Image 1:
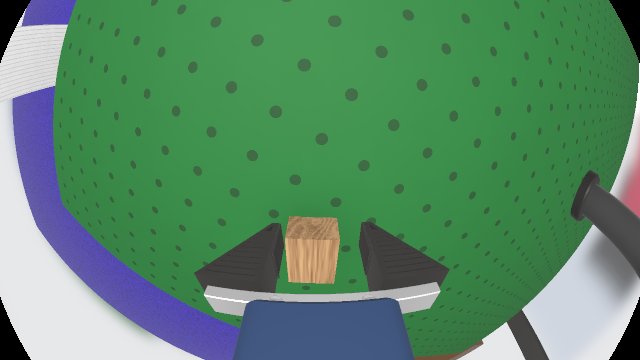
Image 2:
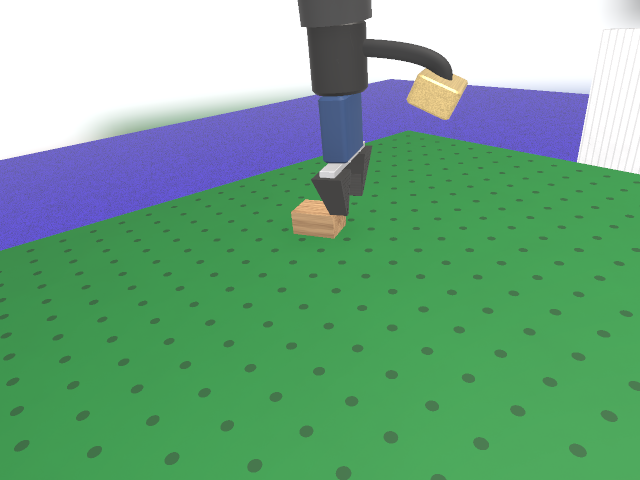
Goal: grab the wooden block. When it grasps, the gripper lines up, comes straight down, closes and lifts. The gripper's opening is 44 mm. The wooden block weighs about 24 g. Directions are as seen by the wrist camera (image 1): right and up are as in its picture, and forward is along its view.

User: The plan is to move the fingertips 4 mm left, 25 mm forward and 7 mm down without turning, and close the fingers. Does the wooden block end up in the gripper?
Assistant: Yes.

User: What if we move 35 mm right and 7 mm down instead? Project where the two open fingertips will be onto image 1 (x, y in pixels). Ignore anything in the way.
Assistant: (344, 247) and (415, 242)

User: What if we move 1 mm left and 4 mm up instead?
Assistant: (281, 229) and (358, 228)

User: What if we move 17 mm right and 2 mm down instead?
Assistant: (312, 239) and (387, 236)

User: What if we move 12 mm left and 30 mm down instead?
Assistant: (264, 279) and (337, 280)

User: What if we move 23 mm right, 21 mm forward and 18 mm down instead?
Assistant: (322, 252) and (385, 249)

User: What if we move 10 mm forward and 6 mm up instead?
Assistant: (285, 221) and (357, 219)
